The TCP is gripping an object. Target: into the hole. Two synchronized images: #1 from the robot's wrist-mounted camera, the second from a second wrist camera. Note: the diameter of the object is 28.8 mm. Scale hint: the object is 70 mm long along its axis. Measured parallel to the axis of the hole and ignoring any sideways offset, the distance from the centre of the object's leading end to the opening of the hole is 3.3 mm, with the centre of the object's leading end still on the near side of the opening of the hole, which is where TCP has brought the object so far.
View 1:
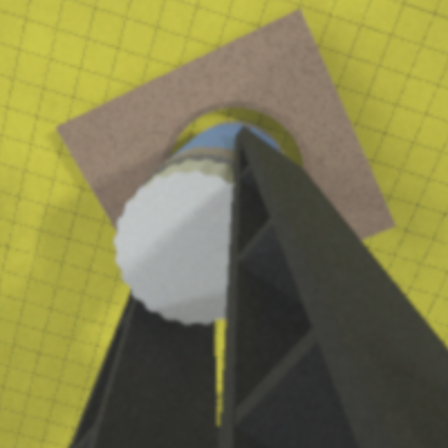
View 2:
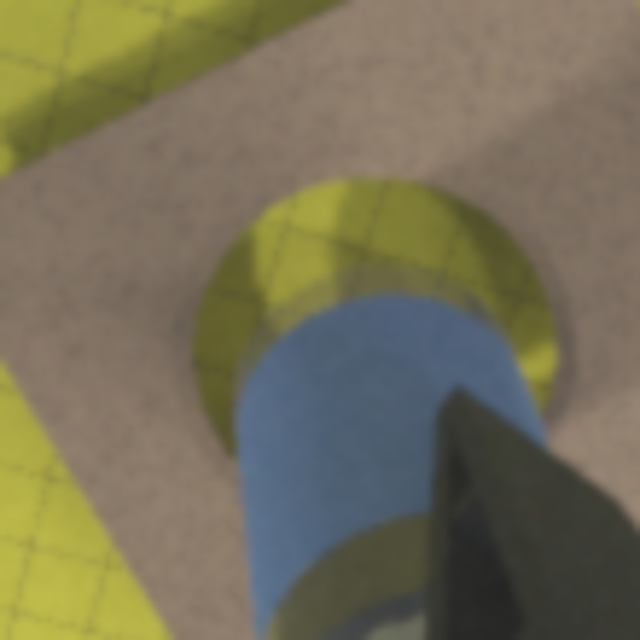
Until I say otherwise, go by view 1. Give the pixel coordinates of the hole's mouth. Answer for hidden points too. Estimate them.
(235, 174)

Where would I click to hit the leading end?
(235, 173)

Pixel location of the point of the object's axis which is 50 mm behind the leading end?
(209, 219)

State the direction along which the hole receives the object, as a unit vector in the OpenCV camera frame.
[0.04, -0.35, 0.94]

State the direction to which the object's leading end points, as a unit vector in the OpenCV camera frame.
[0.12, -0.20, 0.97]

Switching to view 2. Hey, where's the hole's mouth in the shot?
(375, 361)

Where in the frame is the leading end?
(375, 387)

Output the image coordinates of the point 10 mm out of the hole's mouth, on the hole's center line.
(377, 393)

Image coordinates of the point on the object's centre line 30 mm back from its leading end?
(412, 547)

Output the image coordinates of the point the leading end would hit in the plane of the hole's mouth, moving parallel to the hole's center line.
(374, 376)

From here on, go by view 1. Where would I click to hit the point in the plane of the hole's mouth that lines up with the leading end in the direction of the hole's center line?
(236, 168)

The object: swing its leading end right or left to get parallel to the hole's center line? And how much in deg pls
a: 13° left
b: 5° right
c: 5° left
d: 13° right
c

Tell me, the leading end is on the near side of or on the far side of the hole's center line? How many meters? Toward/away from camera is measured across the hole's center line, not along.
Near side, 0.002 m

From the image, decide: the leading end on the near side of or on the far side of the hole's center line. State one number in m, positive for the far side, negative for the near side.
-0.002

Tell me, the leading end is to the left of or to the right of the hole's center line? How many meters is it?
0.000 m

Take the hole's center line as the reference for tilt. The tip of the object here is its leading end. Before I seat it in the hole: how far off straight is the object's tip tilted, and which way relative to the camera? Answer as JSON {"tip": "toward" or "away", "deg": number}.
{"tip": "away", "deg": 9}

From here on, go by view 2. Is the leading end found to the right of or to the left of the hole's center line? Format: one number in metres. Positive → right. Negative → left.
0.000
